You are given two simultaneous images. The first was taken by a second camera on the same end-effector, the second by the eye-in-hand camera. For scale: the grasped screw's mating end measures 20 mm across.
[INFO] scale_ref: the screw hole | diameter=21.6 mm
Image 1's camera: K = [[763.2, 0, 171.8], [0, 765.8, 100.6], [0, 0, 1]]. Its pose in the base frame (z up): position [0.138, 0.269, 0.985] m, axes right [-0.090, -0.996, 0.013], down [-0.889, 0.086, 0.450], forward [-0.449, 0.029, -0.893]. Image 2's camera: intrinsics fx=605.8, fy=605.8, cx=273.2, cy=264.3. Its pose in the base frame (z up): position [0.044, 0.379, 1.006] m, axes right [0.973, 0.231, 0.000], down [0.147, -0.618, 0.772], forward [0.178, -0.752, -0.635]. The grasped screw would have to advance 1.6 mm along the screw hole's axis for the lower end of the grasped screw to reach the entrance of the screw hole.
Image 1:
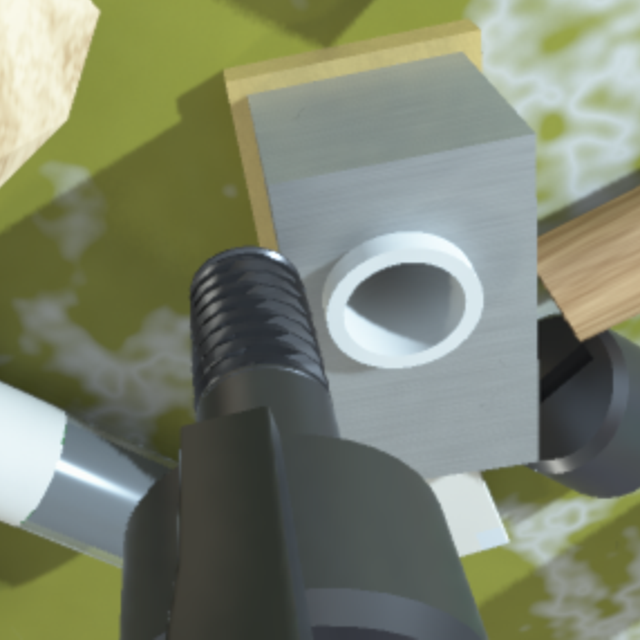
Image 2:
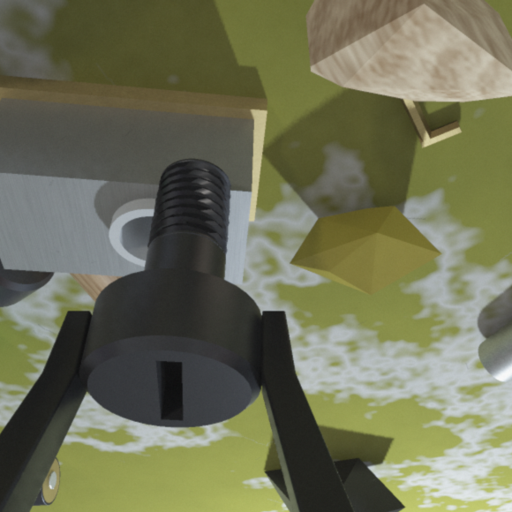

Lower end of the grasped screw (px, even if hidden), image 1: (245, 289)
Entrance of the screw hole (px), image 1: (404, 310)
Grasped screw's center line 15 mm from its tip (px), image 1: (255, 354)
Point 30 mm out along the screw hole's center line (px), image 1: (464, 457)
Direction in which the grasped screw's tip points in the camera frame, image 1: [-0.01, -0.45, 0.89]
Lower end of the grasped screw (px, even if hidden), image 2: (195, 184)
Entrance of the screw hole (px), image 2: (154, 240)
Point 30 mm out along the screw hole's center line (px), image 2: (141, 321)
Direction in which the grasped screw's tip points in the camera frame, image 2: [0.00, -0.77, 0.64]
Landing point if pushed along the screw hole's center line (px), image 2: (196, 180)
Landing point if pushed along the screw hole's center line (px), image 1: (244, 283)
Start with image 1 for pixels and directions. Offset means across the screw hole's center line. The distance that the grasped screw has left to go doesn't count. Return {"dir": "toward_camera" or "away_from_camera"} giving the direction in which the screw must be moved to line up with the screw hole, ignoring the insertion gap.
{"dir": "away_from_camera"}
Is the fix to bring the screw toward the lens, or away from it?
Away from the lens, 14.7 mm.
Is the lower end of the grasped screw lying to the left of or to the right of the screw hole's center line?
Left
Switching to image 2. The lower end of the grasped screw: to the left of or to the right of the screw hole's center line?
Right
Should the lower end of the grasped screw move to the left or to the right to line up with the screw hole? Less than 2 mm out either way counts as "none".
Left
